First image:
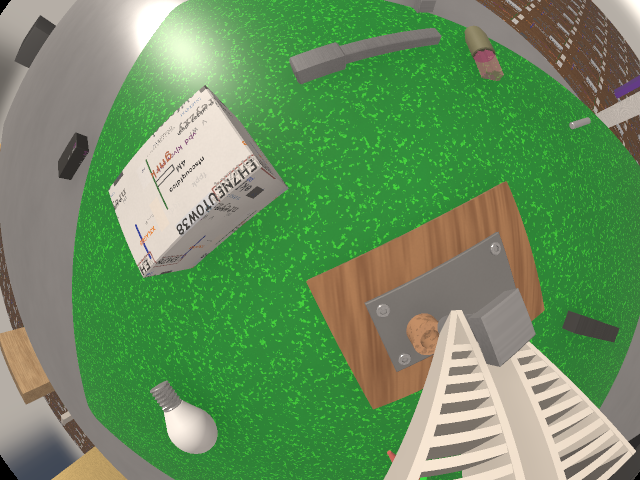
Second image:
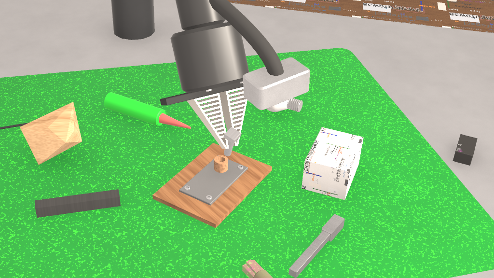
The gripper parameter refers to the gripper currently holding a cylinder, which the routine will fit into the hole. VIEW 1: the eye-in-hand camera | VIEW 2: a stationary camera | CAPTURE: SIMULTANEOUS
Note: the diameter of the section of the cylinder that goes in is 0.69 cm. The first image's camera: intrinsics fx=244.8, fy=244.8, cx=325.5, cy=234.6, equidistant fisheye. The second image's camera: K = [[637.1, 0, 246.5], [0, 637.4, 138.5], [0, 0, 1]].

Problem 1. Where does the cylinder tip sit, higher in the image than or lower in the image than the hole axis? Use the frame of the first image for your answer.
Higher
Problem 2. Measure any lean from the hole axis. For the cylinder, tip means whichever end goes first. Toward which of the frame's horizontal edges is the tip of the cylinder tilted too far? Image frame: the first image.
Toward the bottom edge
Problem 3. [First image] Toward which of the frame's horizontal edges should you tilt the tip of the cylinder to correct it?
Toward the top edge
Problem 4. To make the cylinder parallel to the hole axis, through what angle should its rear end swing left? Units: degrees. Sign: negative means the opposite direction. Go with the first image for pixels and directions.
+2
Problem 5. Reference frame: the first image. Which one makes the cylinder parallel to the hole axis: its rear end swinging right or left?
Left
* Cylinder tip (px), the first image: [447, 326]
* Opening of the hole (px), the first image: [430, 339]
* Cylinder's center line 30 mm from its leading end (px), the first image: [507, 327]
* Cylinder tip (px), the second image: [227, 153]
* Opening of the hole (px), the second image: [221, 159]
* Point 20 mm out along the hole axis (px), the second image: [221, 142]
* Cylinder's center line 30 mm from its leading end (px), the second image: [232, 134]
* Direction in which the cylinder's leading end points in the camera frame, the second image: [-0.18, 0.60, 0.78]
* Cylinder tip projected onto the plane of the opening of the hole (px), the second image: [227, 165]
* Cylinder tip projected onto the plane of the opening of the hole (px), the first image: [432, 313]
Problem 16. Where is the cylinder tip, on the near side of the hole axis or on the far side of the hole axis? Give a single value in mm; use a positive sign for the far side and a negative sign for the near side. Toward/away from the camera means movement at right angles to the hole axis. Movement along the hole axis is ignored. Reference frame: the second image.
-8.6
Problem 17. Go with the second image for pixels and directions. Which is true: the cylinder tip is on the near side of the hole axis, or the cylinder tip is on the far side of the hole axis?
Near side
